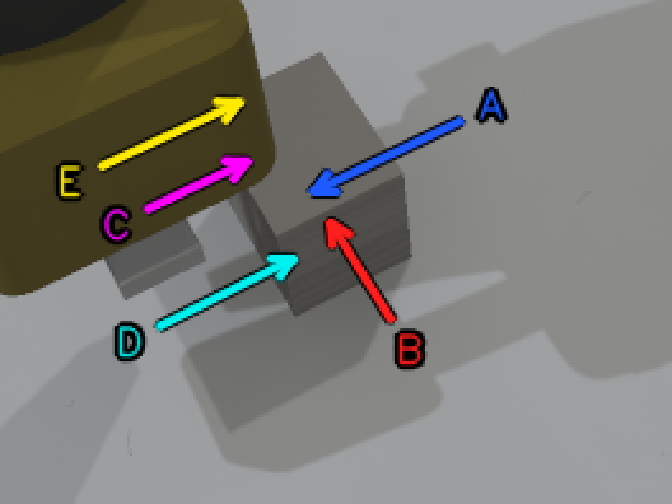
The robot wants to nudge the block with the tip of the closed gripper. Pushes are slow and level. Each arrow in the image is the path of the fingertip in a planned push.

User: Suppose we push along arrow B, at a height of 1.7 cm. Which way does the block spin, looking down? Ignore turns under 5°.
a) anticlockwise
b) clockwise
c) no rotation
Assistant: c
